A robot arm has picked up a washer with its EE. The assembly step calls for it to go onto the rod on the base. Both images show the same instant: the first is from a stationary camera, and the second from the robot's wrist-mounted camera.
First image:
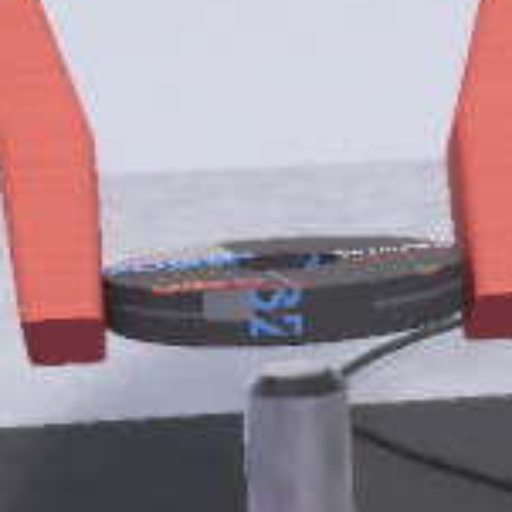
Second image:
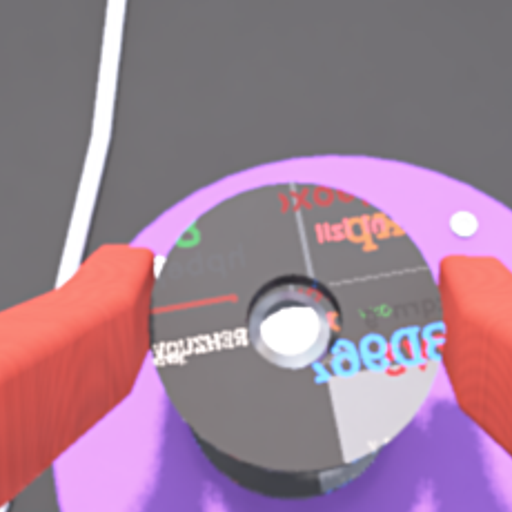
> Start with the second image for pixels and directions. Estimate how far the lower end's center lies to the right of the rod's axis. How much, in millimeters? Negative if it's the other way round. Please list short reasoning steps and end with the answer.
Lower end at (293, 329), rod at (289, 326)
Gap along the axis ≈ 5.2 mm
Pushed straight on, it lands at (293, 339)
Its miss has a component of 3.3 px to the right
Scale that way ≈ 7.6 px/mm
Offset = 3.3 / 7.6 = 0.4 mm
=> 0.4
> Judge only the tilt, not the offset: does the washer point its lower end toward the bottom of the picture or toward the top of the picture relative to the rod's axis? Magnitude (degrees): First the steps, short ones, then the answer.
Lower end at (293, 329)
10 mm back along its center line: (294, 312)
If it were straight, that would be at (294, 308)
The difference has a component of 4.3 px toward the bottom of the picture
At about 8.17 px/mm, that's 4.3 / 8.17 = 0.5 mm
Its upper end leans asin(0.5 / 10) = 3° that way, so its lower end points toward the top of the picture
=> Up, 3°
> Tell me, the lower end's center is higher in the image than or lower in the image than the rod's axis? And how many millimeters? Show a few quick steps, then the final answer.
Lower end at (293, 329), rod at (289, 326)
Gap along the axis ≈ 5.2 mm
Pushed straight on, it lands at (293, 339)
Its miss has a component of 13.4 px toward the bottom of the picture
Scale that way ≈ 7.37 px/mm
Offset = 13.4 / 7.37 = 1.8 mm
=> Lower, 1.8 mm
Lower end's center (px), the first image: (285, 314)
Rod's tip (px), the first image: (294, 368)
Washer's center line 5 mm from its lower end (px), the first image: (282, 264)
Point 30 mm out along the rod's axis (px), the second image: (290, 253)
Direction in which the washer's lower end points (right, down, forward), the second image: [0.09, 0.30, 0.95]
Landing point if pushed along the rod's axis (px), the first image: (288, 364)
